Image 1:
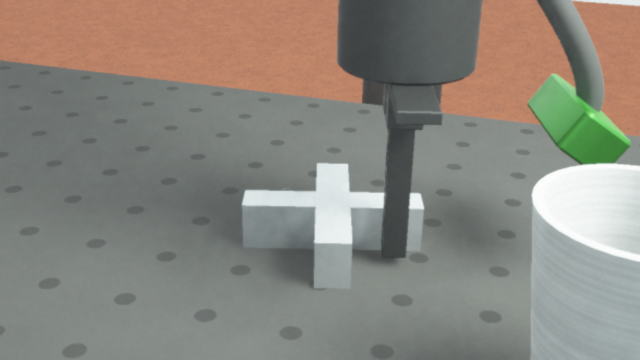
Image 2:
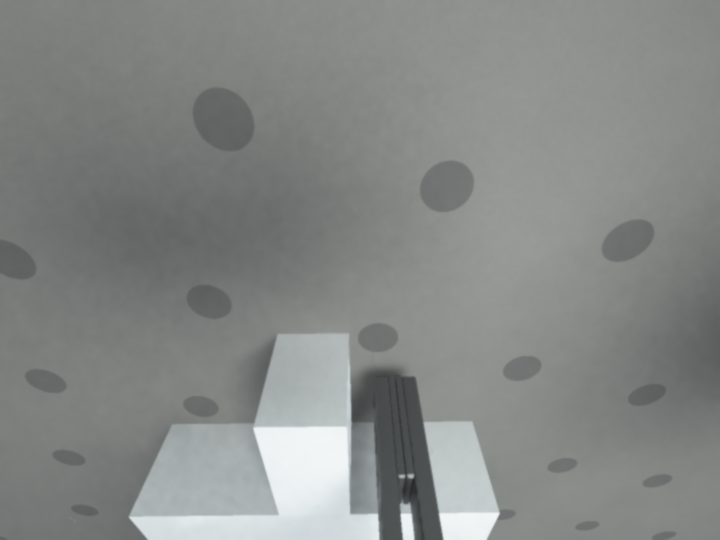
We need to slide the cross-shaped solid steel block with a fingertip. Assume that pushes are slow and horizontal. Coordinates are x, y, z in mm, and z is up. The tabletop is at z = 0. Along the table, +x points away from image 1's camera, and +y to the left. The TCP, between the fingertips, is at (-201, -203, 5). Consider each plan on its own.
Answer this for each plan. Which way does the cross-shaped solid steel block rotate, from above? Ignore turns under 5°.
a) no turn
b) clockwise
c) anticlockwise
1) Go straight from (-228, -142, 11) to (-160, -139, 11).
b
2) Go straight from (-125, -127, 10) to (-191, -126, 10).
c
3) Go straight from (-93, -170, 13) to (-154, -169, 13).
a
